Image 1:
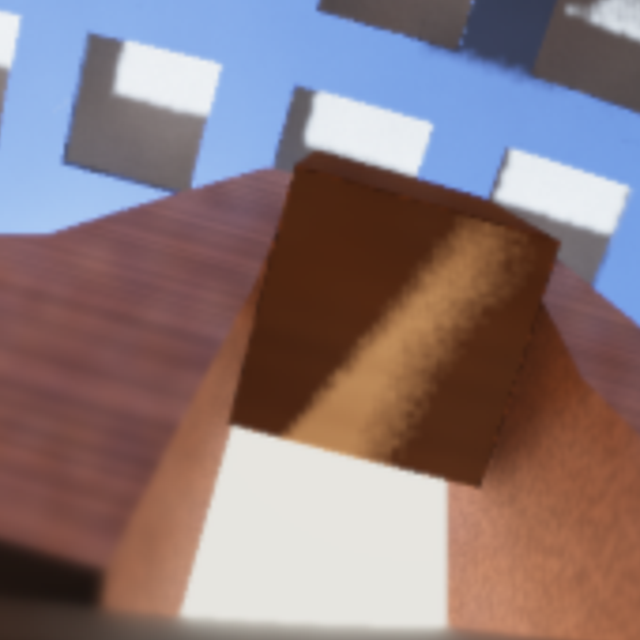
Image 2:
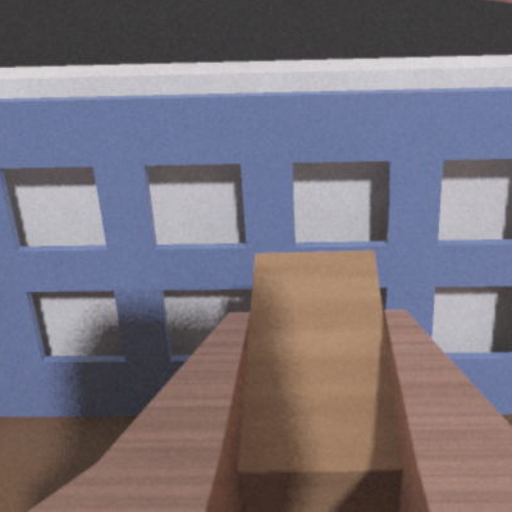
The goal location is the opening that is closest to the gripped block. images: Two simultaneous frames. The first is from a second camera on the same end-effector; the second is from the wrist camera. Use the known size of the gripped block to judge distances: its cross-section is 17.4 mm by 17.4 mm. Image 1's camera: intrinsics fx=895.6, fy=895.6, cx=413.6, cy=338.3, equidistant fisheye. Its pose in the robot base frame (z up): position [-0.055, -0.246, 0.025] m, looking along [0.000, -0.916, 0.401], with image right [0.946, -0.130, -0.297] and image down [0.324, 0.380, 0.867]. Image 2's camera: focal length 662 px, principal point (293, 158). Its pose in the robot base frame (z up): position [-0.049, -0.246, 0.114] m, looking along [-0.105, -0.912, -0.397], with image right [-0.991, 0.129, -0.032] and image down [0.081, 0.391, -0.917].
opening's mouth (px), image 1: (344, 171)
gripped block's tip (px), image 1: (377, 256)
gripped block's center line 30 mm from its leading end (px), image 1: (389, 323)
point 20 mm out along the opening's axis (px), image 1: (334, 217)
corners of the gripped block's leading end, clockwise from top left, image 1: (316, 149), (485, 197), (435, 360), (271, 316)
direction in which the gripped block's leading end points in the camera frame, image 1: [-0.07, -0.24, 0.97]
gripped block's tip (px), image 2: (315, 292)
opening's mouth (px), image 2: (341, 205)
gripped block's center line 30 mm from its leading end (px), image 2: (320, 483)
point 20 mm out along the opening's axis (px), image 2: (346, 261)
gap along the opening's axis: 0.0287 m
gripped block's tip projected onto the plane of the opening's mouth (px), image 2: (315, 206)
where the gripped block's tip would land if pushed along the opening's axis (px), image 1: (382, 181)

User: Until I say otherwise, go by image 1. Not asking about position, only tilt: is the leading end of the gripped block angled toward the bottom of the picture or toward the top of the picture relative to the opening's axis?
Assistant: down

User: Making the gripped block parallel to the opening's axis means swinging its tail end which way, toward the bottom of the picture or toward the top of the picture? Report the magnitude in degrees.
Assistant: down, 11.3 degrees

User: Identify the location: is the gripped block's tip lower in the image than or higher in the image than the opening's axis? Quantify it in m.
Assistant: lower, 0.0015 m

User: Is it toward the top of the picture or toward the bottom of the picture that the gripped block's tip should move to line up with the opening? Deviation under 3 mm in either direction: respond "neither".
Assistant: neither

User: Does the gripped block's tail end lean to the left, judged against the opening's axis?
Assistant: no

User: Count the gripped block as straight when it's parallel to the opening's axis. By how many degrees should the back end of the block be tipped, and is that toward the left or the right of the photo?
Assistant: 2.8°, toward the left.

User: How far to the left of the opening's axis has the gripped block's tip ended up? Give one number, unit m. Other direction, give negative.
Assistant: -0.0049

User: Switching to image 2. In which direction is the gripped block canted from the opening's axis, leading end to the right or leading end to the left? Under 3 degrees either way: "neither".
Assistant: neither
